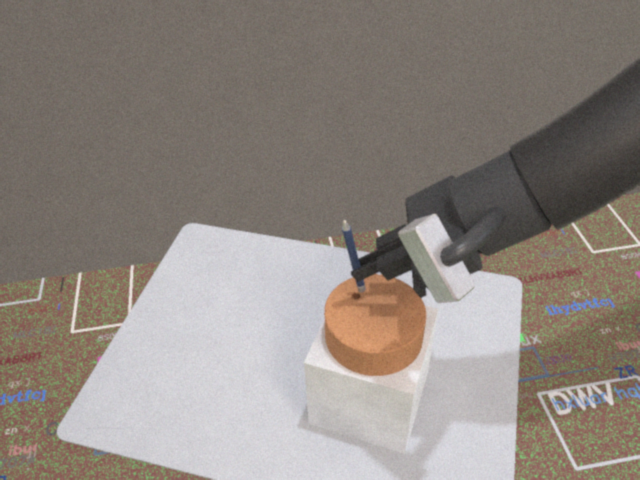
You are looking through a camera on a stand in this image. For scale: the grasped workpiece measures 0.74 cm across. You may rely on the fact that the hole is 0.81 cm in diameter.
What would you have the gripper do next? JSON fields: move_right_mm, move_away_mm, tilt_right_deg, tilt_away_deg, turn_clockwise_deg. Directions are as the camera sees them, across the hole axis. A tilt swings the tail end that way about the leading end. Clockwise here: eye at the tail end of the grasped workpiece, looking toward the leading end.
{"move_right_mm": -5.2, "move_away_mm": 0.2, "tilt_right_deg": 9, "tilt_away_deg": 7, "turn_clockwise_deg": 0}
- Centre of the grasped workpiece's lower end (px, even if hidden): (362, 289)
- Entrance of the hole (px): (356, 295)
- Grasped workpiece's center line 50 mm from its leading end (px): (353, 255)
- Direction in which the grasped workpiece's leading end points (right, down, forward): [0.20, 0.63, 0.75]
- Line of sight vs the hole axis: 41°
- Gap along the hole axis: 8.9 mm
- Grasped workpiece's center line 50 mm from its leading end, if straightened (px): (363, 250)
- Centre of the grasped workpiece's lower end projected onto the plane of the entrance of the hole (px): (361, 296)
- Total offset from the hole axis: 5.2 mm
